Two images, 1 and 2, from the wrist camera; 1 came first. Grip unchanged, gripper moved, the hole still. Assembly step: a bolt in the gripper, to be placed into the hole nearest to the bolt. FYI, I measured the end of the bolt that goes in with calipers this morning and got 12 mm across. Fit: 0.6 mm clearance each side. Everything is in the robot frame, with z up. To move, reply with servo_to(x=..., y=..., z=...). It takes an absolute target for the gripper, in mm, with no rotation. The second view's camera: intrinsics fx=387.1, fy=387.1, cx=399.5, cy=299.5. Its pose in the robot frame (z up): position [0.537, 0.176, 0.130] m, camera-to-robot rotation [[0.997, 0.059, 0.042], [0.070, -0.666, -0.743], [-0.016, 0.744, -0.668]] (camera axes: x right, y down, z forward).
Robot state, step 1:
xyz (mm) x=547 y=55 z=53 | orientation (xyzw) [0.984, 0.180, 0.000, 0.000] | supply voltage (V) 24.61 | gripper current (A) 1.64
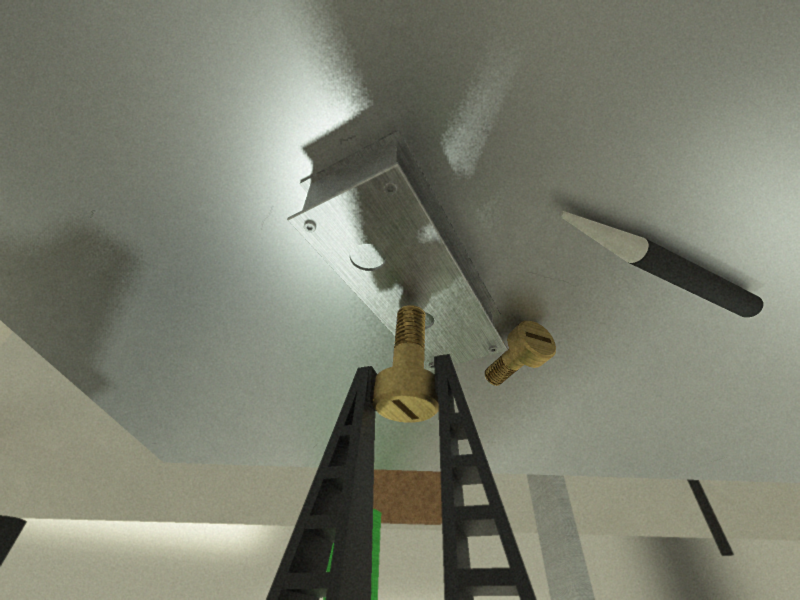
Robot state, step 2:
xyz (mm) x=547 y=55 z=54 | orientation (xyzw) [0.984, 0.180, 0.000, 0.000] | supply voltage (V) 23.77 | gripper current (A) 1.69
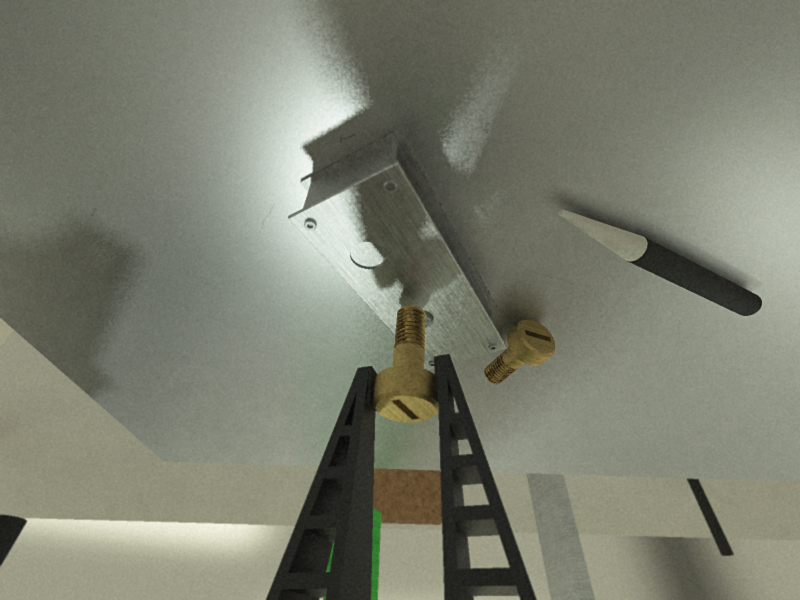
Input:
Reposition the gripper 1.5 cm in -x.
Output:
servo_to(x=532, y=55, z=54)
